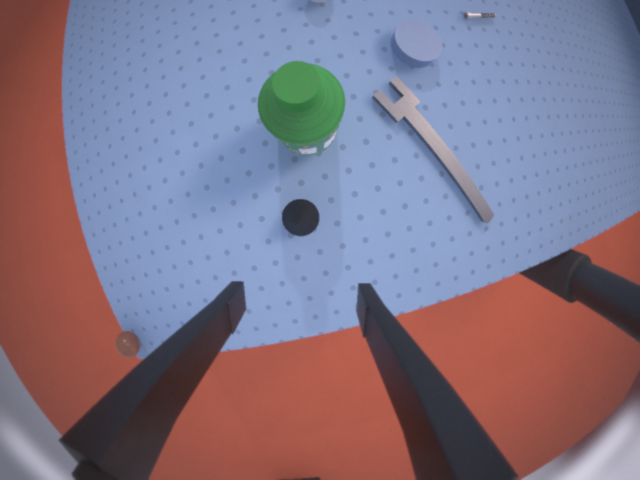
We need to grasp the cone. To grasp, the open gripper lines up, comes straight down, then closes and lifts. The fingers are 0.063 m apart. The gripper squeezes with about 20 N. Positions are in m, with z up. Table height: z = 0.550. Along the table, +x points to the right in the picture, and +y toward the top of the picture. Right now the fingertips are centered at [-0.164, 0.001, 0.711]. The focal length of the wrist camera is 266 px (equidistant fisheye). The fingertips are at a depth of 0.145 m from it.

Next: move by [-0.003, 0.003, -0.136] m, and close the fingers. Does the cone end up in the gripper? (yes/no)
no

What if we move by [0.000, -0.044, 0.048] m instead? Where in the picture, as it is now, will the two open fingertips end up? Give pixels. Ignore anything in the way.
[234, 411] and [362, 416]

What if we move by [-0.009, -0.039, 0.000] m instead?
[239, 349] and [339, 353]

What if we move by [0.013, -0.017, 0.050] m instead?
[249, 379] and [397, 379]

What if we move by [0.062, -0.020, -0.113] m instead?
[340, 265] and [401, 265]

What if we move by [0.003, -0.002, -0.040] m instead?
[264, 274] and [354, 275]

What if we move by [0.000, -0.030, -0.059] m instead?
[267, 298] and [345, 299]

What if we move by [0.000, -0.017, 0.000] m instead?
[248, 321] and [355, 324]

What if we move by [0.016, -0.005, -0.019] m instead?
[278, 290] and [377, 290]
